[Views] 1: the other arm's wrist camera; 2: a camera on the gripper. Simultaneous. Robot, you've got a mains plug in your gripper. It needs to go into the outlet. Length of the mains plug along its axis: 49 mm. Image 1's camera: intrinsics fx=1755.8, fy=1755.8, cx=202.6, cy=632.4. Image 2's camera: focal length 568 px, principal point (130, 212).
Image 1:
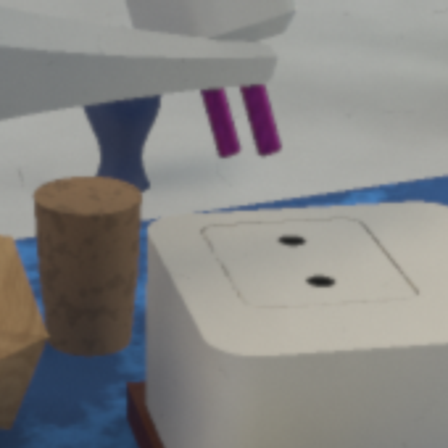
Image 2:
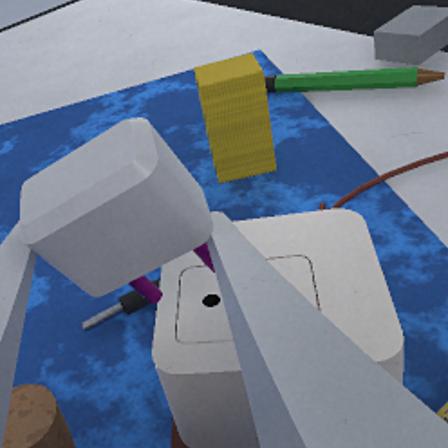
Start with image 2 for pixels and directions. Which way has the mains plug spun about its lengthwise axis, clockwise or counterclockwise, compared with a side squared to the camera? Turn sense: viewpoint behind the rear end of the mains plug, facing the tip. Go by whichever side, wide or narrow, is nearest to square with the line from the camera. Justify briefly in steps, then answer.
Across its tip, its midline runs from (149, 300) to (225, 262)
Square to the camera, that would run from (155, 313) to (217, 250)
So it's rolled about 24° clockwise
=> Clockwise
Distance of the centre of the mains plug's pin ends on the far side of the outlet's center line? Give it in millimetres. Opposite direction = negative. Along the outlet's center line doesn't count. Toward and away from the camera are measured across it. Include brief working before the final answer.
Image 2: tip at (186, 282), outlet at (244, 297)
Image 1: tip at (250, 154), outlet at (306, 260)
Let g be the gap along the axis, d the offset away from image 2's camera, and s the offset to the right in image 2
s ≈ -14.3 mm
In image 2 it looks 6.4 mm out along the axis: 0.71 g + 0.7 d + 0.04 s = 6.4
In image 1 it looks -11.1 mm across the axis (right is positive): 0.9 d + 0.44 s = -11.1
Solving: g = 15.1 mm, d = -5.3 mm
=> -5.3
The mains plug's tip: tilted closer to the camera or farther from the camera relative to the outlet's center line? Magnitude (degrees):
Farther, 12°
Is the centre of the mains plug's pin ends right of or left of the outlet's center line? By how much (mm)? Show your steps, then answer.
Tip at (186, 282), outlet at (244, 297)
Gap along the axis ≈ 15.0 mm
Pushed straight in, it lands at (197, 321)
Its miss has a component of 51.6 px left
Scale that way ≈ 3.61 px/mm
Offset = 51.6 / 3.61 = 14.3 mm
=> Left, 14.3 mm
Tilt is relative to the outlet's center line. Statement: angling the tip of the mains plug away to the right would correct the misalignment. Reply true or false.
false
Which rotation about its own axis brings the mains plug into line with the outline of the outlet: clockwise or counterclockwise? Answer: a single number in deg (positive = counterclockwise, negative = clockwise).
-10
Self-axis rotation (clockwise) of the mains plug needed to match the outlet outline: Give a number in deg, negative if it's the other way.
10
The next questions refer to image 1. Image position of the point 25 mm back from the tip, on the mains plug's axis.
(210, 11)
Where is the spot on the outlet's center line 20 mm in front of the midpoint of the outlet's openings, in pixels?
(313, 149)
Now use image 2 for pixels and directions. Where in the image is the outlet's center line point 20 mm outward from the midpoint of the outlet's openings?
(234, 243)
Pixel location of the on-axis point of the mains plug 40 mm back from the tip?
(99, 195)
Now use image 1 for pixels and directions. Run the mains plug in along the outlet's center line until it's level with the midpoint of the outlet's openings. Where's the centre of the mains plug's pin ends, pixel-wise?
(246, 235)
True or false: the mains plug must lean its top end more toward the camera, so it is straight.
True
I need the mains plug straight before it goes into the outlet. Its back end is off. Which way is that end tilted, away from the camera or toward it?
Away from the camera.
